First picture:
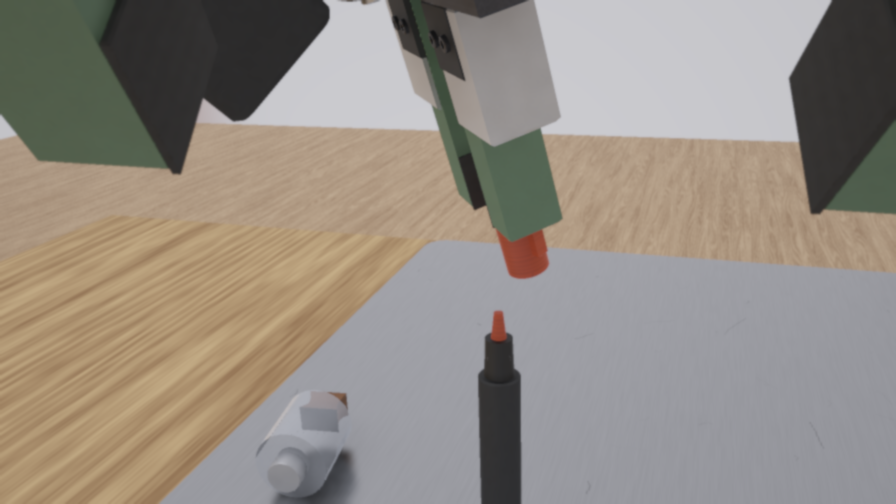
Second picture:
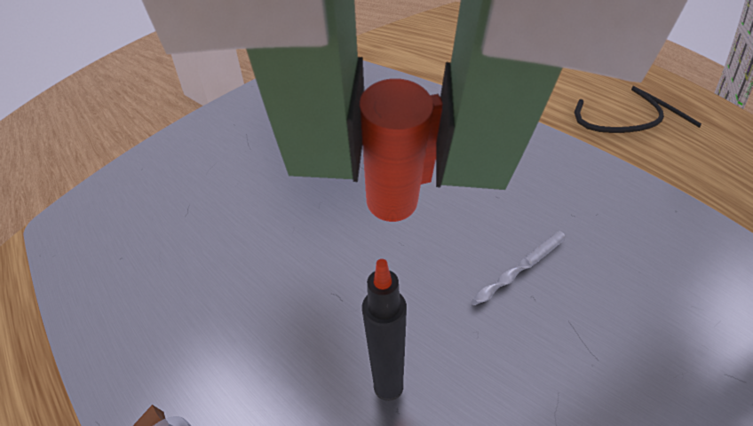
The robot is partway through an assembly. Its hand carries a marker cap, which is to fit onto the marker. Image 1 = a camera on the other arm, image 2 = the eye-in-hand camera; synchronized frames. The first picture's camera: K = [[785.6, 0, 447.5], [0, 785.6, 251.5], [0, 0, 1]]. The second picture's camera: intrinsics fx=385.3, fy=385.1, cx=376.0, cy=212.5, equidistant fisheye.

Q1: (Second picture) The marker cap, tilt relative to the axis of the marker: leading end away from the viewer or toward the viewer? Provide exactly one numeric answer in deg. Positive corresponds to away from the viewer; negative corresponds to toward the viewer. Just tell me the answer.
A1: 16.2

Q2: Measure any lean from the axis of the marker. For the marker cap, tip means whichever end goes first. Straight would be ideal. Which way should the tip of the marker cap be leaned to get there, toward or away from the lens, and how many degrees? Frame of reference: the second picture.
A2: Toward the lens, 16.2°

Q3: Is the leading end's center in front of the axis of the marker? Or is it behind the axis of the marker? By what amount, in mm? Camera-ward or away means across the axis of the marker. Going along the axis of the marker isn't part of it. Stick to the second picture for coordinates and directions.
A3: behind, 8.5 mm
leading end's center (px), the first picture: (528, 267)
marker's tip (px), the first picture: (498, 312)
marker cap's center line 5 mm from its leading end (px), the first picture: (524, 253)
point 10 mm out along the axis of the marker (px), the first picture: (497, 280)
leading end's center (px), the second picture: (392, 199)
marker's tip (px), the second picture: (381, 263)
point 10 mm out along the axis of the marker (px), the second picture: (380, 236)
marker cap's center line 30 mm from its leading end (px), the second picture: (396, 111)
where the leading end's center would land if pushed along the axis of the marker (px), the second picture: (392, 236)
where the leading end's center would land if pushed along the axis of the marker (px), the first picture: (528, 310)
